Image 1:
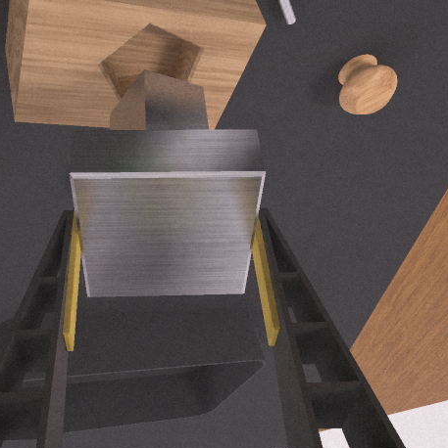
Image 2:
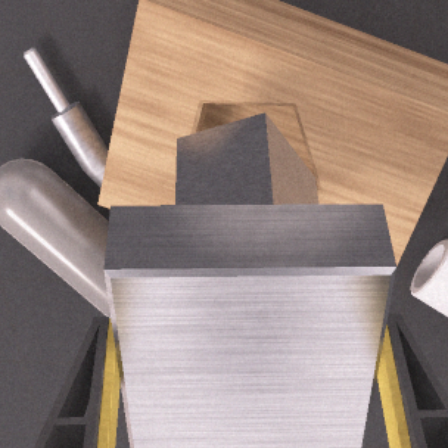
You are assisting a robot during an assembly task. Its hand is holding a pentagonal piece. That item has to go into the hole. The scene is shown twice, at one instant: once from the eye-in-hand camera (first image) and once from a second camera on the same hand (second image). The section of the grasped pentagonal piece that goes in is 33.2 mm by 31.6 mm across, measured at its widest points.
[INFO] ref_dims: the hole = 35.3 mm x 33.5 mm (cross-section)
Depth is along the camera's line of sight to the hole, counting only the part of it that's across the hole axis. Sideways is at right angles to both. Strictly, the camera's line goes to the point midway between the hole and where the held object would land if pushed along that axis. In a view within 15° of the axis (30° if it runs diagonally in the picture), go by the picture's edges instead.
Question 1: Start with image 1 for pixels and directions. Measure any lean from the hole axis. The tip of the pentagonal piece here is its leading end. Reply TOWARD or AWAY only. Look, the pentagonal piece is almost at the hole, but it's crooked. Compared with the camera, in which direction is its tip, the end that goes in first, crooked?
AWAY

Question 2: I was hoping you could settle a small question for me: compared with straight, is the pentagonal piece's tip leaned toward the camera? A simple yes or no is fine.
No

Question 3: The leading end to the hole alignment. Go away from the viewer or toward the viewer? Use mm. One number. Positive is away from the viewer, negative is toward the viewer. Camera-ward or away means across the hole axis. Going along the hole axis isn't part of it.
-4

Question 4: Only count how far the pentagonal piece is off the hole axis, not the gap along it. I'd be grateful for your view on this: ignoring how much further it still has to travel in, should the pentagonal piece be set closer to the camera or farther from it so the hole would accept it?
closer

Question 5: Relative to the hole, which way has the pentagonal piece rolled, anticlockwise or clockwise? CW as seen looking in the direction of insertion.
Anticlockwise

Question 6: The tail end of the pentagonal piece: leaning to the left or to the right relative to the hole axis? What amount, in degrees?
Left, 8°

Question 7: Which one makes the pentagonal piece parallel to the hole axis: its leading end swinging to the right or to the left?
Left
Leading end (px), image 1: (160, 113)
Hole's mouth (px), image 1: (152, 70)
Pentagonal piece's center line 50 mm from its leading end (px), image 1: (165, 212)
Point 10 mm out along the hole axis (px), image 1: (158, 90)
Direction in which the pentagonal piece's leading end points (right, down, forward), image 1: [-0.05, -0.77, 0.64]
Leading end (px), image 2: (240, 177)
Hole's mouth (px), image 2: (248, 166)
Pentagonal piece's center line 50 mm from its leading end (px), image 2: (247, 327)
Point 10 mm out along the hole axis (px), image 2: (242, 182)
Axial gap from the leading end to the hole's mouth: 17 mm
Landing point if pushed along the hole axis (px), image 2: (250, 150)
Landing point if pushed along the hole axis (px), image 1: (151, 79)

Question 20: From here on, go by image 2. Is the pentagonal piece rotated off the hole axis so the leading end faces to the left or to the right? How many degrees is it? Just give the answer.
Left, 14°

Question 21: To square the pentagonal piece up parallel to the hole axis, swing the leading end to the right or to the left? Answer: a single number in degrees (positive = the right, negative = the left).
14
